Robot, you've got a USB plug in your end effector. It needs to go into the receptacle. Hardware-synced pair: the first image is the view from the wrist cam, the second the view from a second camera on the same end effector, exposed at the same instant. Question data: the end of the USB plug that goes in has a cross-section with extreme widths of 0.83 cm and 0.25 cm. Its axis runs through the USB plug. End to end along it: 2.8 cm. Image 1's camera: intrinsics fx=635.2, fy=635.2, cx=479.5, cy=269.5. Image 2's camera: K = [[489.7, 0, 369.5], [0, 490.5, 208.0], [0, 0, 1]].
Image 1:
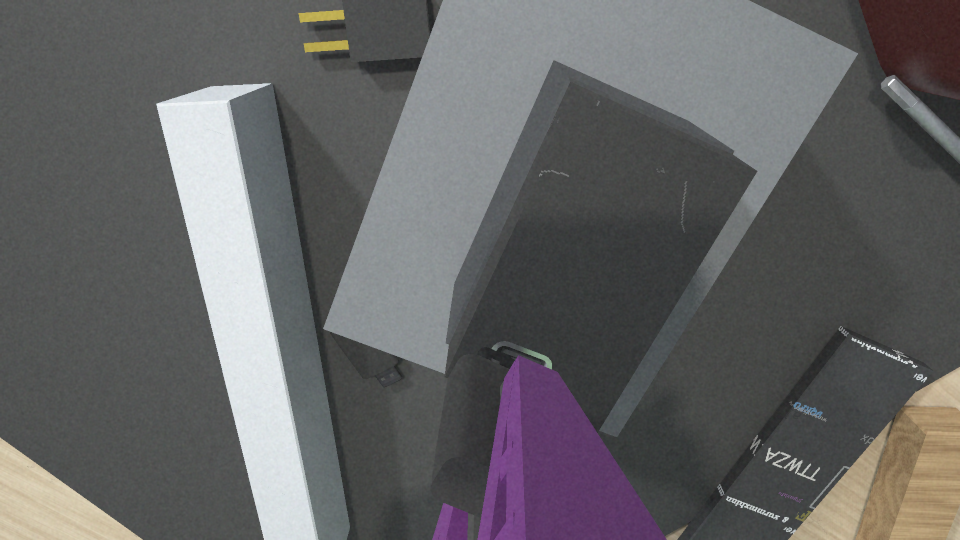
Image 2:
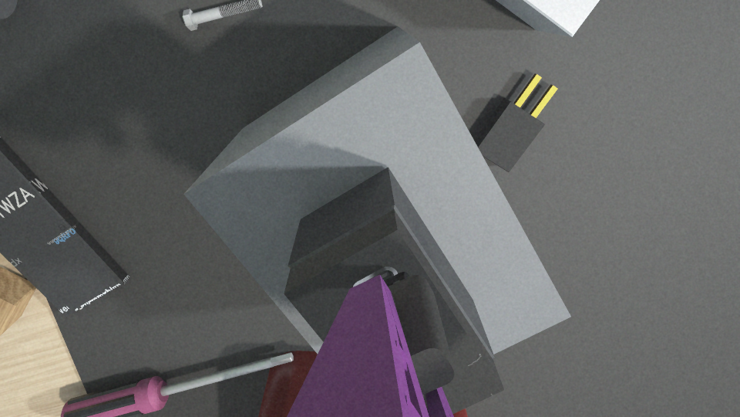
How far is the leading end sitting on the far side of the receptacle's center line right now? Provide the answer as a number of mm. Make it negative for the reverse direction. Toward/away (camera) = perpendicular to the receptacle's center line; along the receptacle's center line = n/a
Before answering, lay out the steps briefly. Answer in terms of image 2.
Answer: Image 2: leading end at (390, 283), receptacle at (375, 282)
Image 1: leading end at (503, 361), receptacle at (521, 359)
Let g be the gap along the axis, d the offset away from image 2's camera, and s the offset to the right in image 2
s ≈ 3.0 mm
In image 2 it looks 0.3 mm out along the axis: 0.53 g + 0.85 d - 0.02 s = 0.3
In image 1 it looks 0.0 mm out along the axis: 0.52 g - 0.49 d - 0.7 s = 0.0
Solving: g = 2.8 mm, d = -1.3 mm
=> -1.3
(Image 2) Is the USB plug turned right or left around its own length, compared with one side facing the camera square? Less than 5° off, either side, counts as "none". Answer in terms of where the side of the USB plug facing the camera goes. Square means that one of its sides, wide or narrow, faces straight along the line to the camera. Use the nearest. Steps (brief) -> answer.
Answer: Across its leading end, its midline runs from (371, 291) to (408, 274)
Square to the camera, that would run from (369, 285) to (410, 280)
So it's rolled about 22° left
=> left
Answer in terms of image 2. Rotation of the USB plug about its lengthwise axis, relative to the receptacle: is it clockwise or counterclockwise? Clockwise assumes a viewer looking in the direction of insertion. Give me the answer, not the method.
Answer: clockwise
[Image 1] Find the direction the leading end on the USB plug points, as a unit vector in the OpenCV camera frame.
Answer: [0.05, -0.41, 0.91]
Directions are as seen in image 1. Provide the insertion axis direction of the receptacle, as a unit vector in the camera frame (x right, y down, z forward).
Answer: [0.02, -0.40, 0.92]
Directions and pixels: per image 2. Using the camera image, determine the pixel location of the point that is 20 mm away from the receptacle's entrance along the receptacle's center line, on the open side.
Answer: (378, 346)
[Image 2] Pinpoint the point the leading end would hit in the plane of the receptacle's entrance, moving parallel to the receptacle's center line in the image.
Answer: (389, 275)
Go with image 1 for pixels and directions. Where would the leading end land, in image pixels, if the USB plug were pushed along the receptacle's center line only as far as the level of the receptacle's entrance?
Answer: (502, 351)
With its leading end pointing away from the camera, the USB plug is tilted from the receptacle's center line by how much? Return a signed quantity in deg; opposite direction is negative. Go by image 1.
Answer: -1
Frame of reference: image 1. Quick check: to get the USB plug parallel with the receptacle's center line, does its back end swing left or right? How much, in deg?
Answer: right, 1°
